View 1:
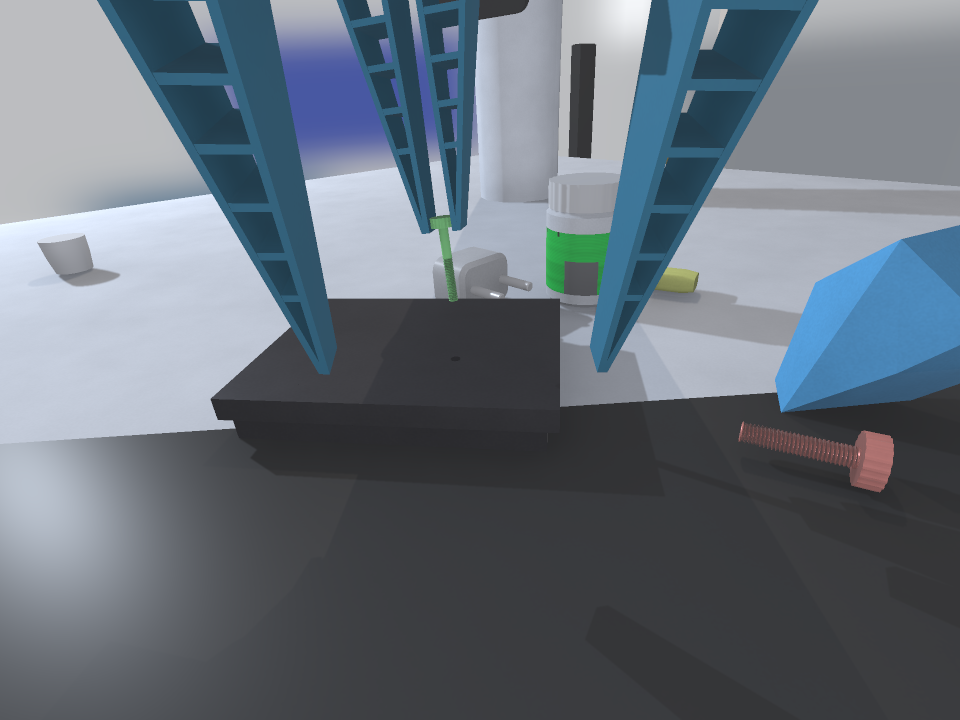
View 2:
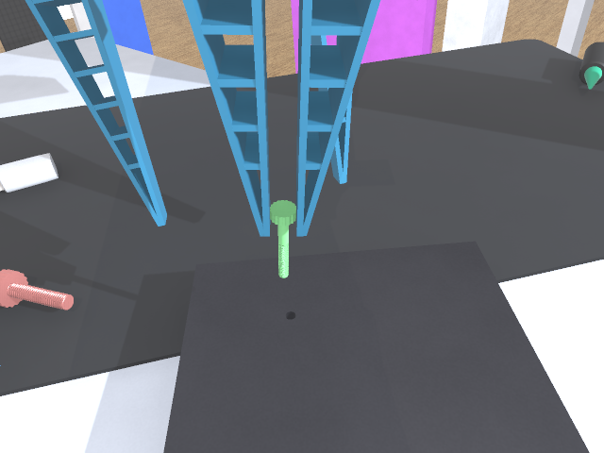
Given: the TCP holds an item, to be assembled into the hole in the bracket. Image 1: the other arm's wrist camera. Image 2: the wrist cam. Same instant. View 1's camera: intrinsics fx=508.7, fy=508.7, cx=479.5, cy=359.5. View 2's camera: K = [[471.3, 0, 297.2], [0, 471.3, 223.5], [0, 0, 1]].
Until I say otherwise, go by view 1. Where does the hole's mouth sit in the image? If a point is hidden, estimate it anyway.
x=455, y=358
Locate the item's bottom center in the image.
x=453, y=300
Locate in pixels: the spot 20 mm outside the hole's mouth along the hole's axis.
x=450, y=302
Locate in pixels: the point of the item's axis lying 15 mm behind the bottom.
x=446, y=253
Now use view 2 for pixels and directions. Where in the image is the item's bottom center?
x=283, y=274
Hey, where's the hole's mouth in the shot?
x=290, y=315
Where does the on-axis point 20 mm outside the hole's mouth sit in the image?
x=285, y=271
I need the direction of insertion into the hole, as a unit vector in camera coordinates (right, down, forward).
[0.07, 0.78, 0.62]
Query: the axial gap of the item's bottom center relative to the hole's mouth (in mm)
20 mm
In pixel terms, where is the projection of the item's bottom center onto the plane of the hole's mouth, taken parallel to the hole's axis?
x=288, y=319
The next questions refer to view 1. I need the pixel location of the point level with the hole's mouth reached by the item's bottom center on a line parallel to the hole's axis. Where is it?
x=458, y=356
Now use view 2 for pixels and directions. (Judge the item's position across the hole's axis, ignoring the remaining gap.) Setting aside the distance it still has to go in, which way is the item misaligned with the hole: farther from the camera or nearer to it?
Nearer
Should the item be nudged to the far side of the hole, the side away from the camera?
Yes
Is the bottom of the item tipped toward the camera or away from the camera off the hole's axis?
Away
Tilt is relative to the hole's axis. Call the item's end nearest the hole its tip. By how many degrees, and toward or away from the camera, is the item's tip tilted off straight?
5 degrees, away from the camera.
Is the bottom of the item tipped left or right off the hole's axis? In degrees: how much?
Left, 4°
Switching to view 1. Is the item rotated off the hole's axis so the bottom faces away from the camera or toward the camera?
Toward
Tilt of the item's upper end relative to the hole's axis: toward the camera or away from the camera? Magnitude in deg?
Away, 5°
